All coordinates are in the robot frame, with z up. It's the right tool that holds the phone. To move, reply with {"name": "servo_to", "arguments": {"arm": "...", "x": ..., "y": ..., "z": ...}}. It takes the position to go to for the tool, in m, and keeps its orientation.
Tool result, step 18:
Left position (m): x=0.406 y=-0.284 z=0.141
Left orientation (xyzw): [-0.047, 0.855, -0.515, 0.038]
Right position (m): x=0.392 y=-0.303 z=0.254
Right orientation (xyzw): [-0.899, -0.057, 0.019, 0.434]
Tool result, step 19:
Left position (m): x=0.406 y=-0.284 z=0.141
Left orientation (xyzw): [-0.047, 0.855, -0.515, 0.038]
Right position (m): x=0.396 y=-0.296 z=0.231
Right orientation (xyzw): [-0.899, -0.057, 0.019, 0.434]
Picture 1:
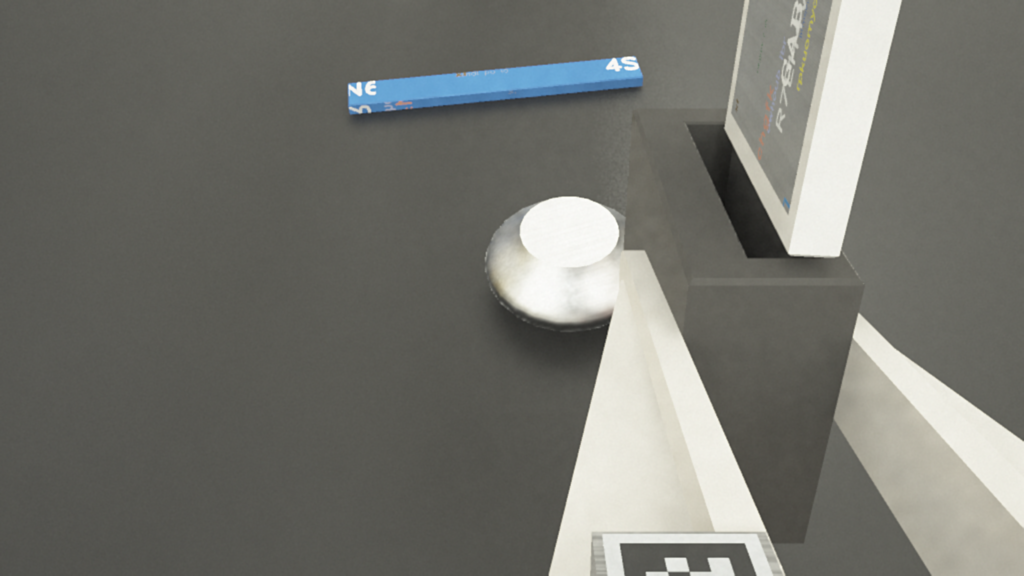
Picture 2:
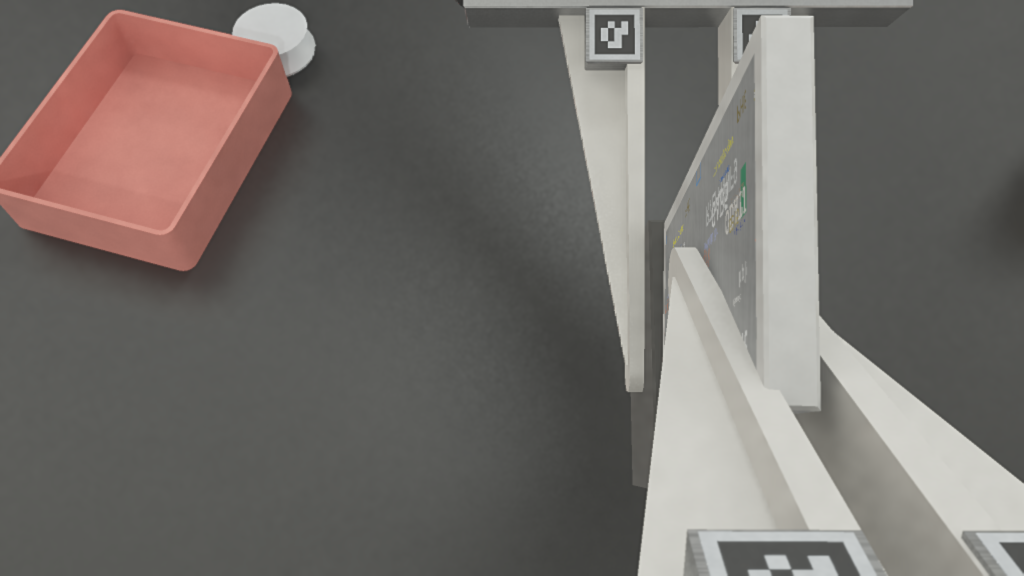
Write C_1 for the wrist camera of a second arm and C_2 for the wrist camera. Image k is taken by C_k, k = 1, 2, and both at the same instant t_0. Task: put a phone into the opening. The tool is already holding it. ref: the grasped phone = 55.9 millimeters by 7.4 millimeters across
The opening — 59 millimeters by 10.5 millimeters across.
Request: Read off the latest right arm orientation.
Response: [-0.899, -0.057, 0.019, 0.434]
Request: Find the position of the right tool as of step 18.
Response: x=0.392 y=-0.303 z=0.254
